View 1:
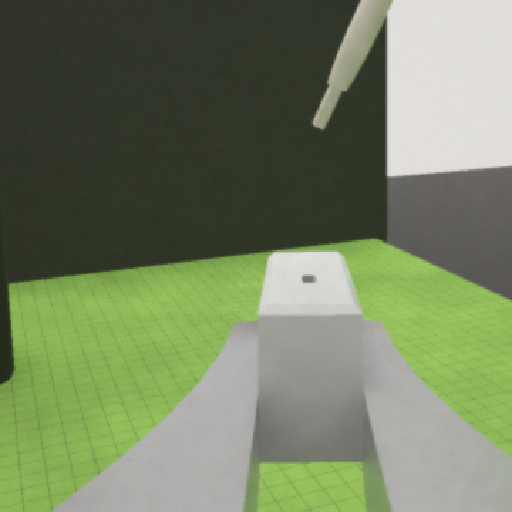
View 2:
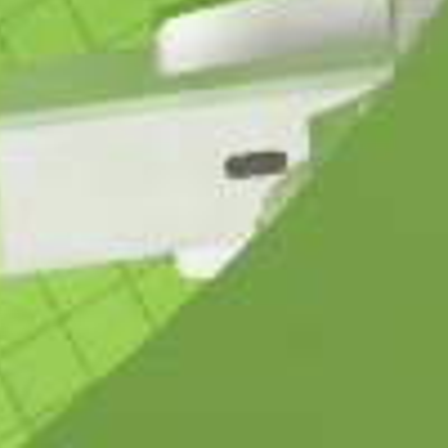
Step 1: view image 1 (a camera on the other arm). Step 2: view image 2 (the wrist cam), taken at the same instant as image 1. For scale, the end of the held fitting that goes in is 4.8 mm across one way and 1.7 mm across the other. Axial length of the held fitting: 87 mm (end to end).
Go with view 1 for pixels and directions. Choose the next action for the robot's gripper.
Swing the held fitting's rear end 24 deg left and 14 deg to the far side, pivoting on its tip. Turn it 3 deg counterclockwise, as seen from its rear end. Shift the held fitting 1 mm left and 2 mm to the far side. Then push it straight in.

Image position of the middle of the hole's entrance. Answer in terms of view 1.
(309, 279)

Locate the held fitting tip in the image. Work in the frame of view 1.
(319, 123)

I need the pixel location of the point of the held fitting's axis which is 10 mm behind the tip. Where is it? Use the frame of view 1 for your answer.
(350, 56)

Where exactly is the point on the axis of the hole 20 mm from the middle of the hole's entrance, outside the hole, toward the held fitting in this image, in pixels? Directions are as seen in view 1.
(308, 136)

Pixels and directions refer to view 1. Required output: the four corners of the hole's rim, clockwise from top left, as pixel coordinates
(301, 275), (315, 275), (316, 283), (301, 283)

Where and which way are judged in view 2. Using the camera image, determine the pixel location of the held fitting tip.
(286, 227)

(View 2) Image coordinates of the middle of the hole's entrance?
(256, 164)

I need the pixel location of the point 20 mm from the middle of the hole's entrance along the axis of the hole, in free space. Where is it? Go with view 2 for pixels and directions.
(262, 242)

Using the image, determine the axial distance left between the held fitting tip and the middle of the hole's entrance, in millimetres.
22

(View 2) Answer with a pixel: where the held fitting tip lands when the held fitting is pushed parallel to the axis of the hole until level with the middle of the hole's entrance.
(277, 144)

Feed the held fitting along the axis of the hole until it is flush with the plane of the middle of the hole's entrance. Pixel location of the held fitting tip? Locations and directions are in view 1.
(319, 281)

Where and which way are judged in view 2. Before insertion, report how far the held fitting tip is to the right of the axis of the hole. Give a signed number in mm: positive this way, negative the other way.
2

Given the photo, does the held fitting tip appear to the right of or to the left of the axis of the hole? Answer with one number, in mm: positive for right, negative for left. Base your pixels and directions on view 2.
2
